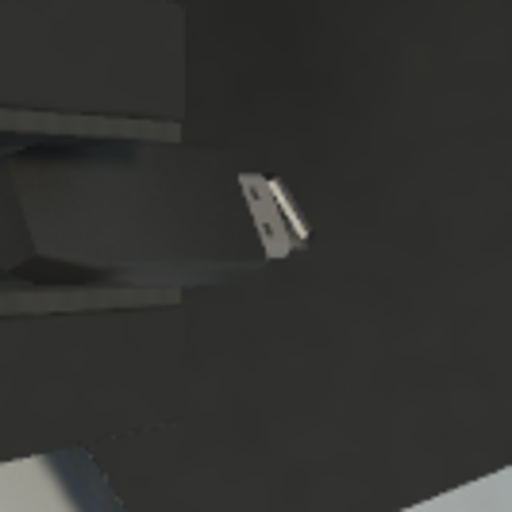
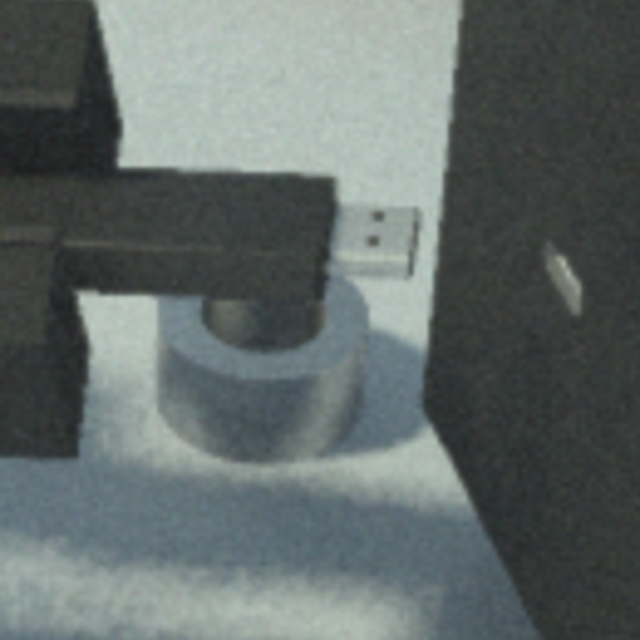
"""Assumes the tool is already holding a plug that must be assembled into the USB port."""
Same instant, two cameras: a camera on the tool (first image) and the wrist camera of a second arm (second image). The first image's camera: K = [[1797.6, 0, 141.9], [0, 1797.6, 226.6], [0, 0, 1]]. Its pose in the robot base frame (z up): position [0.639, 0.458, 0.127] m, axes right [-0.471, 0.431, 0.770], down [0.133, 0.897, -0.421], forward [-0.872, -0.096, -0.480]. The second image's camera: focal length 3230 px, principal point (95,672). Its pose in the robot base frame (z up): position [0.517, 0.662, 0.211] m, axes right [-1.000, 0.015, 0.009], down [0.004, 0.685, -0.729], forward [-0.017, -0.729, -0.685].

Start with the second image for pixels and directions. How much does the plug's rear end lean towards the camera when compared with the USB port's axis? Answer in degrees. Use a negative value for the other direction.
-21
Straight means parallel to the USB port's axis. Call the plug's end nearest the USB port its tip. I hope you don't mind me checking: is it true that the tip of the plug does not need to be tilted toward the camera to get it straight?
Yes
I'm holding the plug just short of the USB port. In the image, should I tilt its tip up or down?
Up
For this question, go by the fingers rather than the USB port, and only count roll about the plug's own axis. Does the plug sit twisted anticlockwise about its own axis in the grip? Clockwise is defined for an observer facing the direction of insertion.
Yes
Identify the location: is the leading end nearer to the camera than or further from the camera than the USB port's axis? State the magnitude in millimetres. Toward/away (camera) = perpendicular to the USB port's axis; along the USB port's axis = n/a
Nearer, 0.8 mm
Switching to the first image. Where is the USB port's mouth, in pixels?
(285,211)
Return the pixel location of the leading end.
(269,216)
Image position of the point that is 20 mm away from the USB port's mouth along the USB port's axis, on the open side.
(221,282)
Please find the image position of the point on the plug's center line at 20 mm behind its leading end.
(143,215)
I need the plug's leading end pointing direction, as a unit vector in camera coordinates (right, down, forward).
[0.60, 0.00, 0.80]
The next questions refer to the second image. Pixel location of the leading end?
(416,243)
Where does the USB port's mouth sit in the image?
(562,277)
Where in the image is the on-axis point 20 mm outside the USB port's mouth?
(331,310)
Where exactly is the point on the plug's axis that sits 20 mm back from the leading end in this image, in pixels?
(174,232)
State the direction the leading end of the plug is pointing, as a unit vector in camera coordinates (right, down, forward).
[0.98, 0.07, -0.17]
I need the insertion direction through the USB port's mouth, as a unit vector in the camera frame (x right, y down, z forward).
[0.97, -0.16, 0.18]
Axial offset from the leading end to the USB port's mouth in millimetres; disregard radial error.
12.4 mm
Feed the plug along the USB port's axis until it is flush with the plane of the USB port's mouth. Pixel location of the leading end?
(559,222)
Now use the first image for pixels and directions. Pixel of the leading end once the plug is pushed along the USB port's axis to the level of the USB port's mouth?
(306,176)
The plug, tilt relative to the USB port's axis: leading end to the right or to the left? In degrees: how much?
Right, 17°
